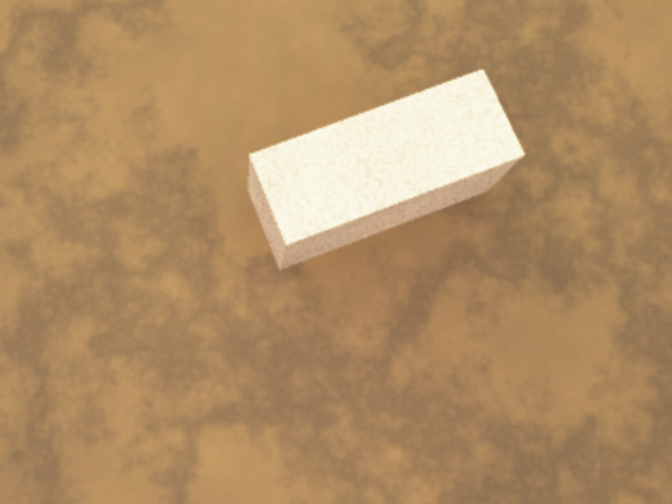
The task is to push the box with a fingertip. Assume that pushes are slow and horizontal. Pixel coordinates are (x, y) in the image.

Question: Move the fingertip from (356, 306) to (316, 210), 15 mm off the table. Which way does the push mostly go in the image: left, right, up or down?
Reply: up

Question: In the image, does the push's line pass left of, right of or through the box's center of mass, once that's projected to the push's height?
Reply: Left of it

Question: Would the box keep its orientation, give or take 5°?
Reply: No.
